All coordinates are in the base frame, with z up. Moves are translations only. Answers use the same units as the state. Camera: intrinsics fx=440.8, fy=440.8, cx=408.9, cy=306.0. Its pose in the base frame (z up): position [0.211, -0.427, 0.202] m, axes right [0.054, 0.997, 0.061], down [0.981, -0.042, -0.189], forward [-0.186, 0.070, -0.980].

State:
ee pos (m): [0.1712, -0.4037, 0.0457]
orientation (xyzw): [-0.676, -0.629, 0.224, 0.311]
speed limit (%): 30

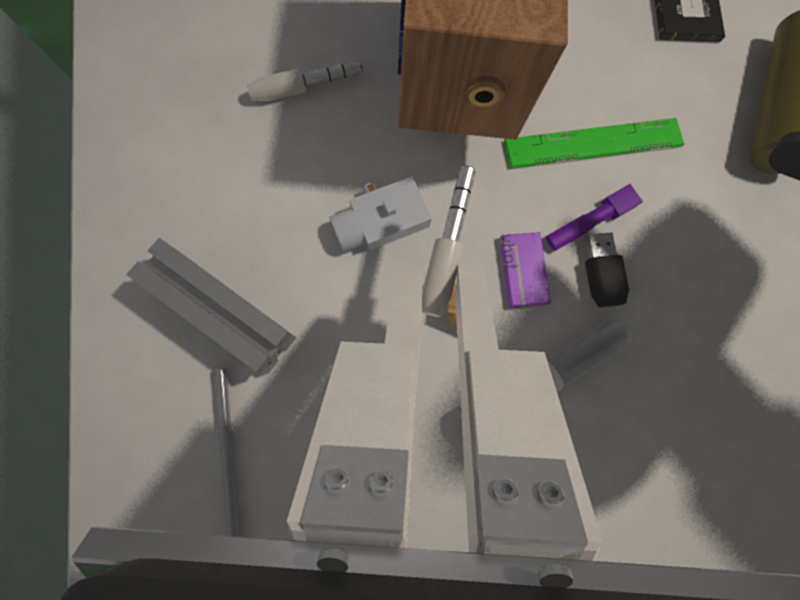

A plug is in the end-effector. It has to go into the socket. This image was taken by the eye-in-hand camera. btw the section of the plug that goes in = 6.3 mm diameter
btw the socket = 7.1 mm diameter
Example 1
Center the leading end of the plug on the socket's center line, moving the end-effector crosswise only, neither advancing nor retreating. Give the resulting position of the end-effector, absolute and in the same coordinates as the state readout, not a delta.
[0.1716, -0.4004, 0.0530]
